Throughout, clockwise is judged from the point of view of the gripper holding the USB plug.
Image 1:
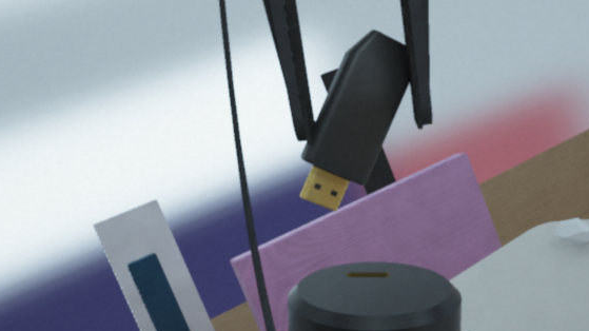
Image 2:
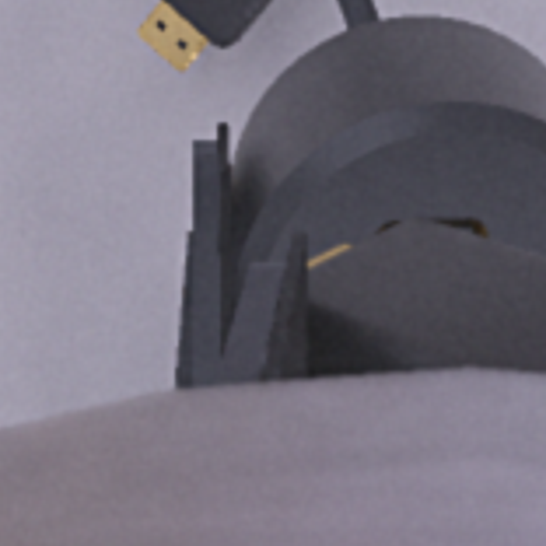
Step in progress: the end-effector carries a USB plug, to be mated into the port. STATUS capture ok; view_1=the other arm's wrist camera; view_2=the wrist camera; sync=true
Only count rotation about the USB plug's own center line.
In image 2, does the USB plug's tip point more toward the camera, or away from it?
away

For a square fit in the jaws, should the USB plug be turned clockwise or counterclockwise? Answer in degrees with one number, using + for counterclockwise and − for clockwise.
-19

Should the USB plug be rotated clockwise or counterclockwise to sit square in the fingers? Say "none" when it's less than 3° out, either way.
clockwise
